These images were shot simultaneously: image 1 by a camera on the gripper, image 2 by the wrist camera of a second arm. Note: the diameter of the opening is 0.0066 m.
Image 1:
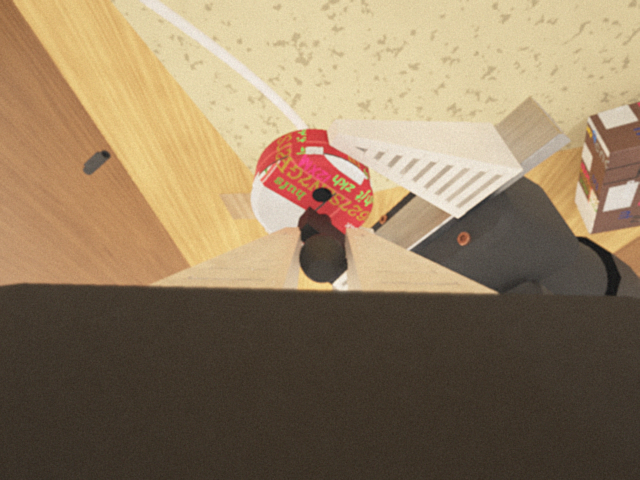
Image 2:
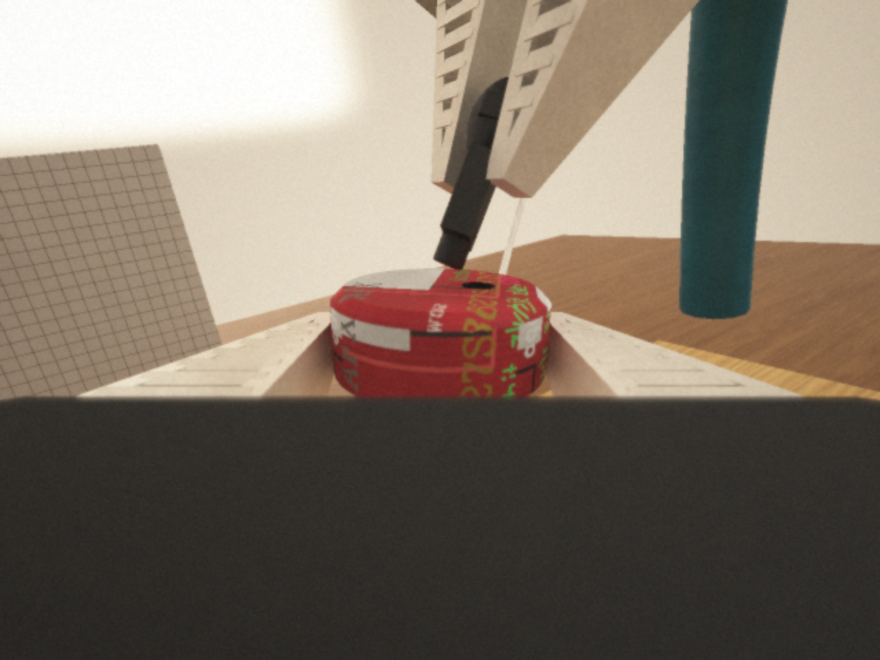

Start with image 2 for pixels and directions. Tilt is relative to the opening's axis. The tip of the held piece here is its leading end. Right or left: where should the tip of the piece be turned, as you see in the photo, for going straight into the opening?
right
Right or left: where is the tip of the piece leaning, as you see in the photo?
left
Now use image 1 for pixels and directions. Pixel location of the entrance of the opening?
[321, 195]
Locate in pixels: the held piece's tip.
[322, 221]
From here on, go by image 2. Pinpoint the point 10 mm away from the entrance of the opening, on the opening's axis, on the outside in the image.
[480, 232]
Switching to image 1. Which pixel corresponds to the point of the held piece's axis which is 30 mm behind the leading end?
[321, 264]
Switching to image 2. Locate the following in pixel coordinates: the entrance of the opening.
[478, 285]
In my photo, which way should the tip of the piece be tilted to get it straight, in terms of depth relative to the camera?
Away from the camera
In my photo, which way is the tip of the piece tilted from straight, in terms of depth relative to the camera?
Toward the camera
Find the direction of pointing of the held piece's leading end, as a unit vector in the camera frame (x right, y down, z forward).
[-0.36, 0.93, 0.03]
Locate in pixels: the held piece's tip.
[447, 264]
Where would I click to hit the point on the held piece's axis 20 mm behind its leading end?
[487, 160]
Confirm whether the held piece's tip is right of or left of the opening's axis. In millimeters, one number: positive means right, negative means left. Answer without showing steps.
-5.9
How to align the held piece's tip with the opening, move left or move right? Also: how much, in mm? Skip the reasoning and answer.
right, 5.9 mm
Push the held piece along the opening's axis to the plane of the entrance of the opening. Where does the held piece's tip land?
[446, 289]
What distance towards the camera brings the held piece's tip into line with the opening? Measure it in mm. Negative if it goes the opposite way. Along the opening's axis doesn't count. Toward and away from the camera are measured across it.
-4.4
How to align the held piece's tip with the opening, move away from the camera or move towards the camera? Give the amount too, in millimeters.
away, 4.4 mm
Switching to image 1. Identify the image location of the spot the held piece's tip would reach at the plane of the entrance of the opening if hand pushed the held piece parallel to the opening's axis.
[322, 211]
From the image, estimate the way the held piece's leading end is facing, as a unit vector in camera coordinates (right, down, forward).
[0.02, -0.41, 0.91]
